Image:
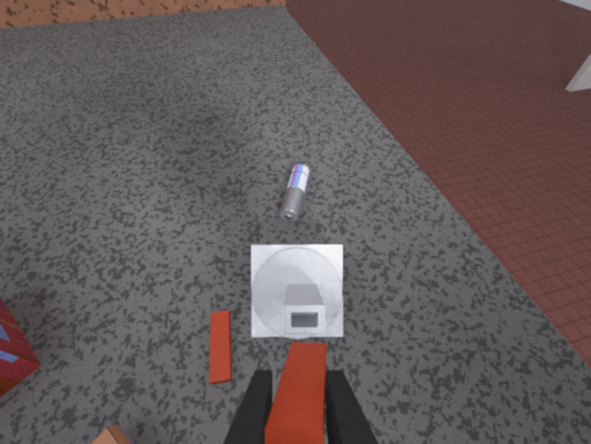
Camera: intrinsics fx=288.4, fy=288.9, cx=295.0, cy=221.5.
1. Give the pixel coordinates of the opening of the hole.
(304, 319)
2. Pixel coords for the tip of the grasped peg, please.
(308, 352)
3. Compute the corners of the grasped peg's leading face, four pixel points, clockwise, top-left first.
(291, 341), (326, 343), (326, 362), (291, 360)
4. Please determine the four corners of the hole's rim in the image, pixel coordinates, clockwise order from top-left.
(290, 312), (317, 312), (318, 327), (290, 327)
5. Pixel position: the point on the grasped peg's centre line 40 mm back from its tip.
(297, 426)
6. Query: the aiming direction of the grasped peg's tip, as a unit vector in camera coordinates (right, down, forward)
[0.12, 0.00, 0.99]
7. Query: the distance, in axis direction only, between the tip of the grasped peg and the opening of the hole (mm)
37.9 mm
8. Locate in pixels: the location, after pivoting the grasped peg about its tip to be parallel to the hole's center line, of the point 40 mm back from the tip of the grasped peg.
(316, 426)
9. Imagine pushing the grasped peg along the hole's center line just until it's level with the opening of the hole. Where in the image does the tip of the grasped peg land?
(305, 318)
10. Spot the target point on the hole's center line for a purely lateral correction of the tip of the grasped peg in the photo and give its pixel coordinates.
(307, 353)
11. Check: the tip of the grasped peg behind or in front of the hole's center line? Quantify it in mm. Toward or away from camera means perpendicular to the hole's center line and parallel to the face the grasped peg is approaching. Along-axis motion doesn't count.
in front, 0.5 mm
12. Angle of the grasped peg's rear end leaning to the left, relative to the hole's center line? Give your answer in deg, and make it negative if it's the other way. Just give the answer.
7
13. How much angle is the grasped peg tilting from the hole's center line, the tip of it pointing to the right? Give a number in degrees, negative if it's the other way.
7
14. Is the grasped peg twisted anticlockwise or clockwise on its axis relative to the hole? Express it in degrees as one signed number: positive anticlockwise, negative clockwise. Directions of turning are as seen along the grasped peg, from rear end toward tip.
0
